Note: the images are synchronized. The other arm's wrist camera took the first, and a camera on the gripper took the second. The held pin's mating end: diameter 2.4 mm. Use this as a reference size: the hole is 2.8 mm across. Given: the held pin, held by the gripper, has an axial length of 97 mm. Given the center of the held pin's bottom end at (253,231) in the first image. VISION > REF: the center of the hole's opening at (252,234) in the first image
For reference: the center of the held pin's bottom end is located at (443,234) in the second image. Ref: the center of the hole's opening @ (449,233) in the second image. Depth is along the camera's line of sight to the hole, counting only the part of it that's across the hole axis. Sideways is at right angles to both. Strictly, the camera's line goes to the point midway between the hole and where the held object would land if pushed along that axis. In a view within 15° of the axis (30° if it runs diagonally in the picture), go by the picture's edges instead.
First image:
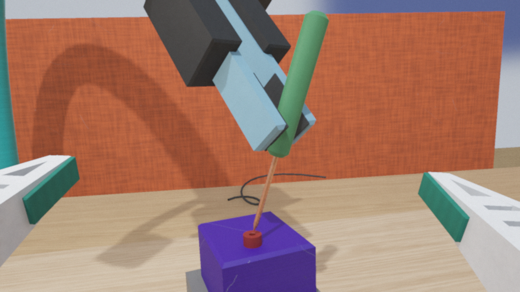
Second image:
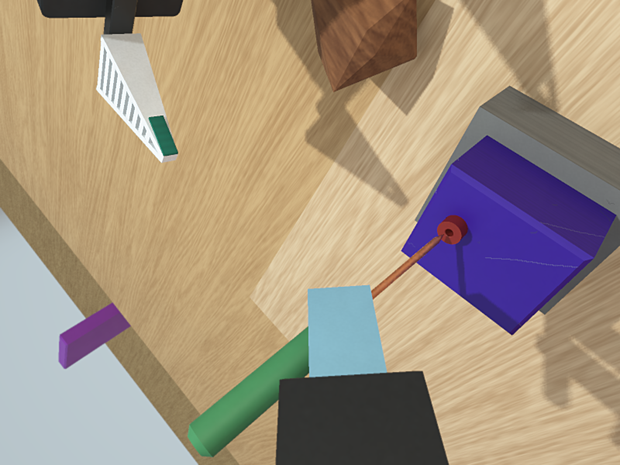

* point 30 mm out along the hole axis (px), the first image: (249,169)
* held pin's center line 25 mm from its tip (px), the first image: (269,179)
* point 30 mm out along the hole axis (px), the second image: (402,280)
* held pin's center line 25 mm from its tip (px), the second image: (390,279)
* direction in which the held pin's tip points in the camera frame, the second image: [0.75, -0.55, 0.36]
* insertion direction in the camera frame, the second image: [0.63, -0.45, 0.63]
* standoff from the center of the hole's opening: 1.7 mm
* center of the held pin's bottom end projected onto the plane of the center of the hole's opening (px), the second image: (445,232)
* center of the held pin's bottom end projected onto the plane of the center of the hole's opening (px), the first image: (254,234)
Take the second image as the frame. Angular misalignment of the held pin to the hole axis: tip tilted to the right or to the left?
right
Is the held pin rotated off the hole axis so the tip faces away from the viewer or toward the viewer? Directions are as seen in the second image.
toward
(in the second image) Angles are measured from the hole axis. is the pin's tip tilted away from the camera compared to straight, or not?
no
